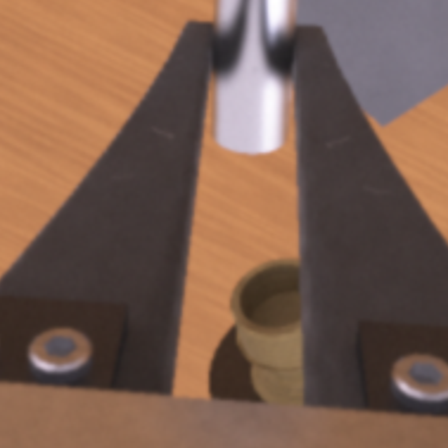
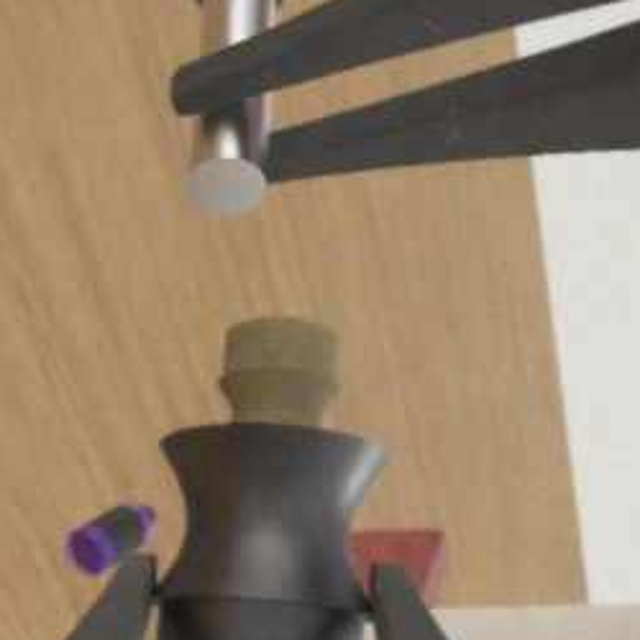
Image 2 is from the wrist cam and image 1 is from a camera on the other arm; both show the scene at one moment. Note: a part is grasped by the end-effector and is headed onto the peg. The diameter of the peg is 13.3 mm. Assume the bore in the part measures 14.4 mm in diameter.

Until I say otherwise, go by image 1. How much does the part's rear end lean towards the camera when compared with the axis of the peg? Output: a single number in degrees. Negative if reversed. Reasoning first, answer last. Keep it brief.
Leading end at [279, 295]
10 mm back along its center line: [291, 333]
If it were straight, that would be at [276, 338]
The difference has a component of 4.8 px farther from the camera
At about 3.92 px/mm, that's 4.8 / 3.92 = 1.2 mm
Its rear end leans asin(1.2 / 10) = 7° that way, so its leading end points closer to the camera
Final answer: -7
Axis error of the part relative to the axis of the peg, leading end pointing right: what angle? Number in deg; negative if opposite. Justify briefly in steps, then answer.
Leading end at [279, 295]
10 mm back along its center line: [291, 333]
If it were straight, that would be at [276, 338]
The difference has a component of 15.3 px right
At about 5.62 px/mm, that's 15.3 / 5.62 = 2.7 mm
Its rear end leans asin(2.7 / 10) = 16° that way, so its leading end points left
Final answer: -16
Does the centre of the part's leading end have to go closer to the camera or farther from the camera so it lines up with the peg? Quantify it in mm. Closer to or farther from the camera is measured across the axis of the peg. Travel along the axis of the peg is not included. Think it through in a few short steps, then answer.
Image 1: leading end at [279, 295], peg at [249, 131]
Image 2: leading end at [282, 336], peg at [226, 187]
Let g be the gap along the axis, d the offset away from image 1's camera, and s the offset to the right in image 1
s ≈ 6.6 mm
In image 1 it looks 28.1 mm out along the axis: 0.85 g - 0.53 d + 0.01 s = 28.1
In image 2 it looks 10.4 mm across the axis (right is positive): -0.93 d + 0.36 s = 10.4
Solving: g = 27.6 mm, d = -8.6 mm
Final answer: Farther, 8.6 mm
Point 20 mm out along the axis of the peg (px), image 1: [245, 226]
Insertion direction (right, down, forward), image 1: [-0.01, -0.88, -0.47]
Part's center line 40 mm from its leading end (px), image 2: [262, 583]
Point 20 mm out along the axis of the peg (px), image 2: [220, 282]
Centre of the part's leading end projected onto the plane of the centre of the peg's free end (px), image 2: [286, 203]
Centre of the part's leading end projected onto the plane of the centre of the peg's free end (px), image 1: [287, 162]
